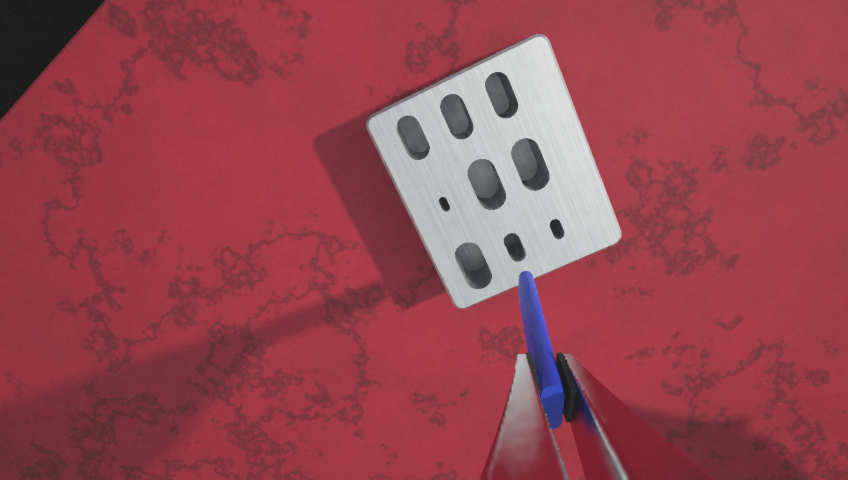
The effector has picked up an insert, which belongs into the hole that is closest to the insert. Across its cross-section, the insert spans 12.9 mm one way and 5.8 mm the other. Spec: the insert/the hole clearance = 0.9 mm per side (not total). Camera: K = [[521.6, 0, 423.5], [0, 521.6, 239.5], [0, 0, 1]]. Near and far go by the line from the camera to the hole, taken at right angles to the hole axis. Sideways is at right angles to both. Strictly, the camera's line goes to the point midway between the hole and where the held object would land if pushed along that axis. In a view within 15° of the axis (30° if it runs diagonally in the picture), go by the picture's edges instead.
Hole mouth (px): (514, 247)
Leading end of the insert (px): (525, 285)
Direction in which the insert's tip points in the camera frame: [0.11, -0.28, 0.95]
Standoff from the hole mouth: 35.9 mm
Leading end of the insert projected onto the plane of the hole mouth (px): (511, 257)
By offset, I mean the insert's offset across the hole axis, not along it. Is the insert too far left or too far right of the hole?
left
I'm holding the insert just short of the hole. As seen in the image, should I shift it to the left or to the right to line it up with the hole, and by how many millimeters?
To the right, 3.5 mm
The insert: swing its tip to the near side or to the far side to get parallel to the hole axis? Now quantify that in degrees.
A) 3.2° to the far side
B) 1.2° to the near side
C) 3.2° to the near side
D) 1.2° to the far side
C
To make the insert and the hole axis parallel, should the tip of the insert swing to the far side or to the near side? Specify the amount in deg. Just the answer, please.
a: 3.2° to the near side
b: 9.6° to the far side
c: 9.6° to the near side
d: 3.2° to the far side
a
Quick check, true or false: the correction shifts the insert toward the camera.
True
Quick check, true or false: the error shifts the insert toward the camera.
False
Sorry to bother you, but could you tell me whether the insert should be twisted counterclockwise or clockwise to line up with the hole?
Counterclockwise
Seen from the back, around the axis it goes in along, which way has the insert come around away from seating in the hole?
Clockwise
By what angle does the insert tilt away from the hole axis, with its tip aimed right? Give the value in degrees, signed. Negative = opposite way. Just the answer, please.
+5.3
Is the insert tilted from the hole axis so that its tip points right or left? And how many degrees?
5.3° right
